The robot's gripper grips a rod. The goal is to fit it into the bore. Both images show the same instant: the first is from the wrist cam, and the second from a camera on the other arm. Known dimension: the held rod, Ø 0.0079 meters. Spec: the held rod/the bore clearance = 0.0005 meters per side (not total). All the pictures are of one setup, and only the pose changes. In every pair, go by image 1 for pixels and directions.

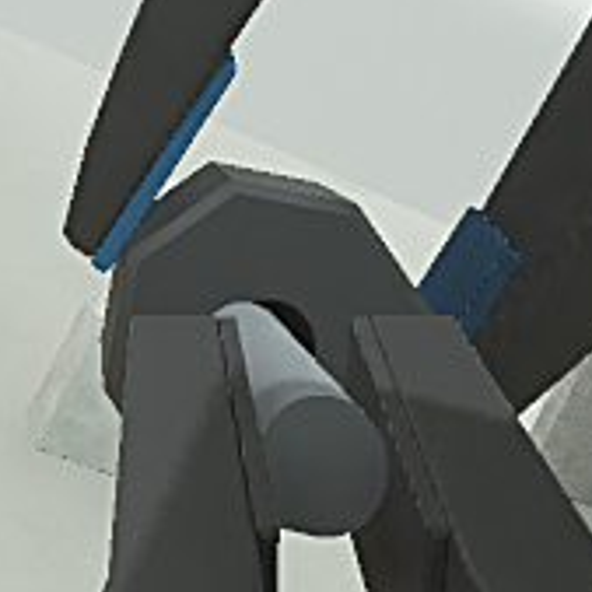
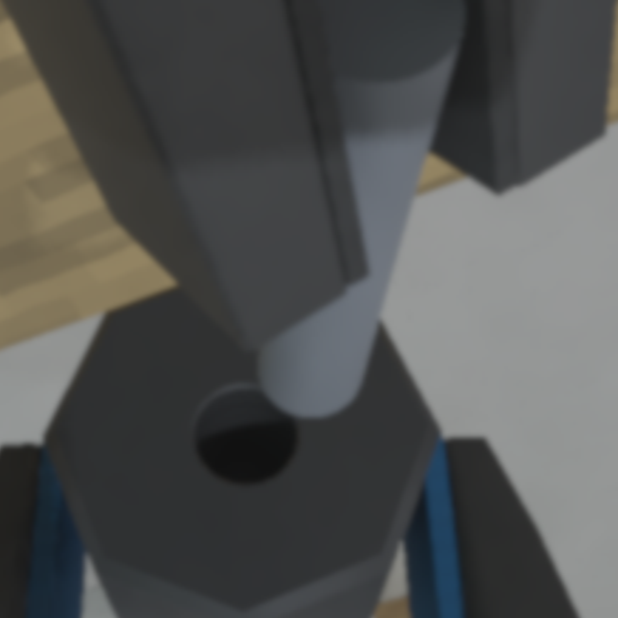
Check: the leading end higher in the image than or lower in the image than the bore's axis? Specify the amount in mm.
Higher, 3 mm
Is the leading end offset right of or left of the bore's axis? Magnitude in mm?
Left, 4 mm

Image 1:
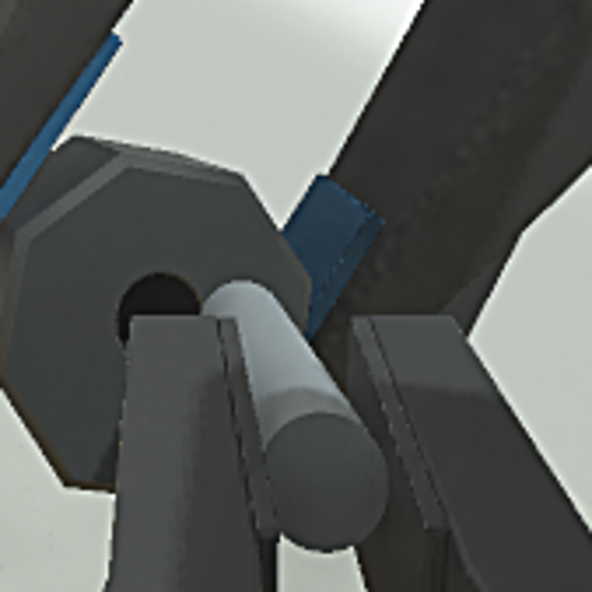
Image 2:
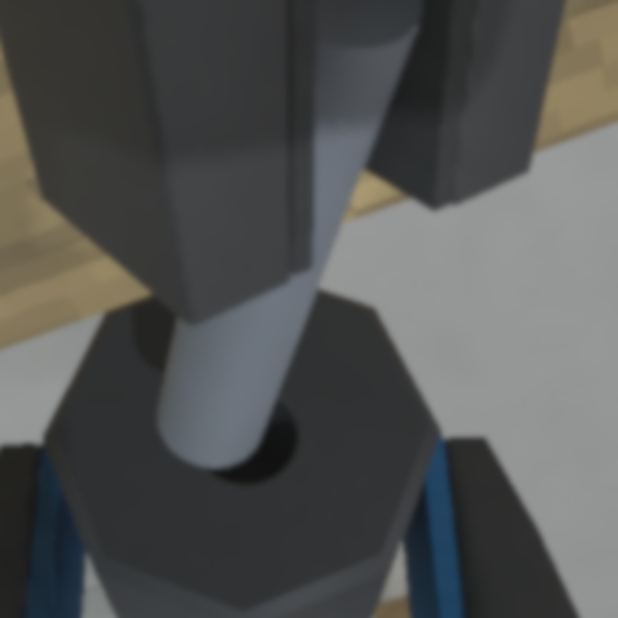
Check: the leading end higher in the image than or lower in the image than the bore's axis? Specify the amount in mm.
Higher, 2 mm
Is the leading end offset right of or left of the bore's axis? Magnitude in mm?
Right, 4 mm
